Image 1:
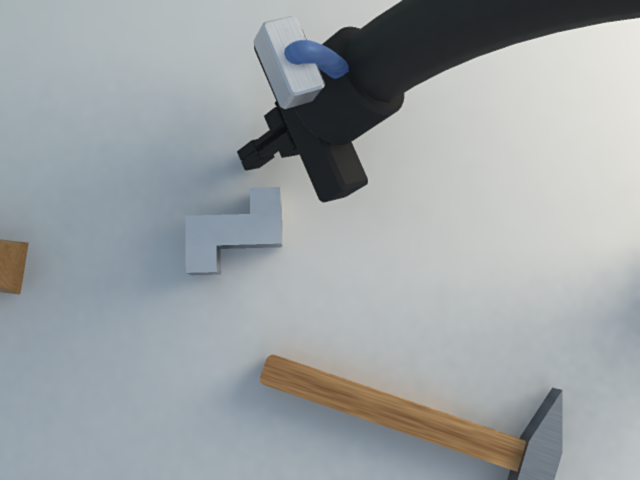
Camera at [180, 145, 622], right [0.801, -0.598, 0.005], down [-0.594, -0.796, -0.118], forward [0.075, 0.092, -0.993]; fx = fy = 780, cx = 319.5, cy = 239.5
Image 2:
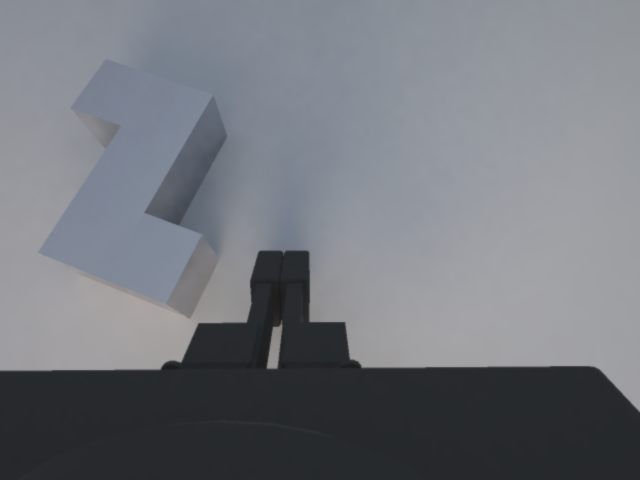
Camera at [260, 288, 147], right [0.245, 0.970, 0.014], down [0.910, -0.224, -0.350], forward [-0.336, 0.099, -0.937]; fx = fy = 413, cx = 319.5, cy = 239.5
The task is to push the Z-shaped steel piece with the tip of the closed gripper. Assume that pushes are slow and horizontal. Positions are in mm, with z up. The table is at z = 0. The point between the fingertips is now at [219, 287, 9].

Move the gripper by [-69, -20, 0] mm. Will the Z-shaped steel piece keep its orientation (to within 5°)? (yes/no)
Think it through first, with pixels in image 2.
The push goes from [284, 272] to [199, 121].
In image 2, it goes mostly up.
The center of mass is at [146, 185]. Projected to the push's height, it's at [151, 190].
The push's line passes right of the center of mass.
Pushing up, right of the center of mass, turns it counterclockwise.
Answer: no

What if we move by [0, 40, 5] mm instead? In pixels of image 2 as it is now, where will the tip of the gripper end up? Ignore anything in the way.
[395, 242]
